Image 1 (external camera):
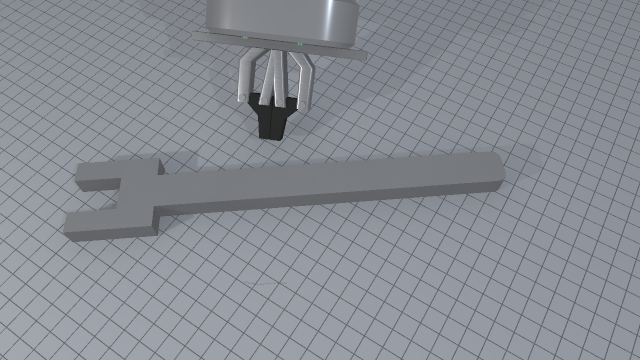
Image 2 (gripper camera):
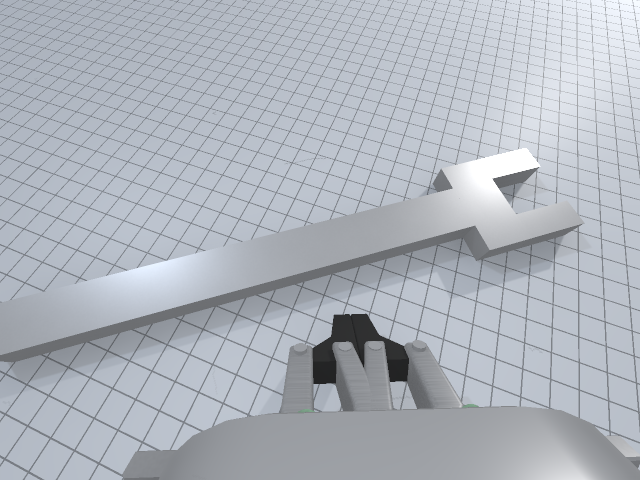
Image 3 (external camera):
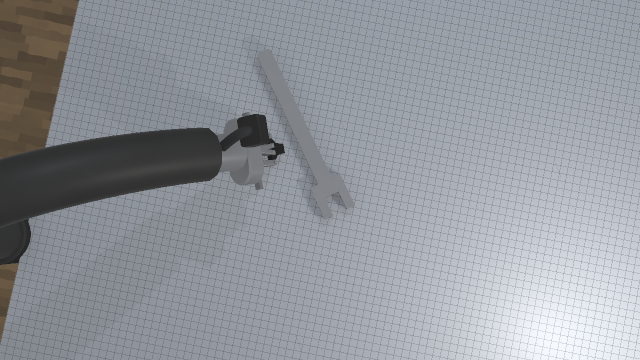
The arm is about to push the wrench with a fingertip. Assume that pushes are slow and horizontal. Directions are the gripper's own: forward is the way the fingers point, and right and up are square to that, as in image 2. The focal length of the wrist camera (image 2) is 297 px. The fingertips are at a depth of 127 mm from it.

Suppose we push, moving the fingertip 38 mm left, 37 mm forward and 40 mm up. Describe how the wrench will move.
It slides, and turns clockwise by about 15° (seen from above).

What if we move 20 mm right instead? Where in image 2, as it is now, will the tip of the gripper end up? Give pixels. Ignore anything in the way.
(397, 322)
